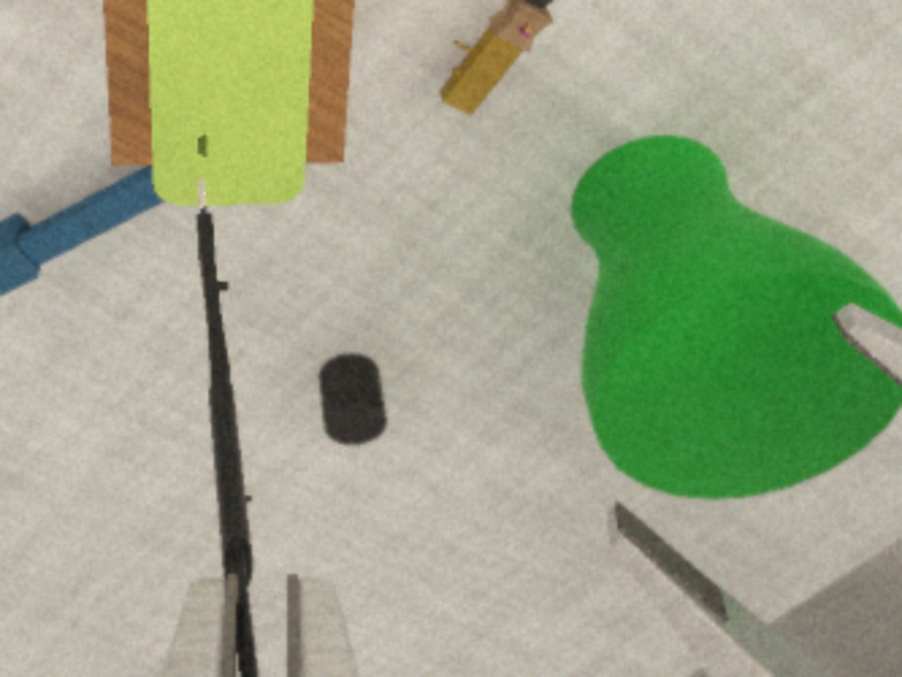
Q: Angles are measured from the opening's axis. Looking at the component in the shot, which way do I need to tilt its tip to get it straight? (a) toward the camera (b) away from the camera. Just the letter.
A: a

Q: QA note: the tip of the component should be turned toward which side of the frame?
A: Right

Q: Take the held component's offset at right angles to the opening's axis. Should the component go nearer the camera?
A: No
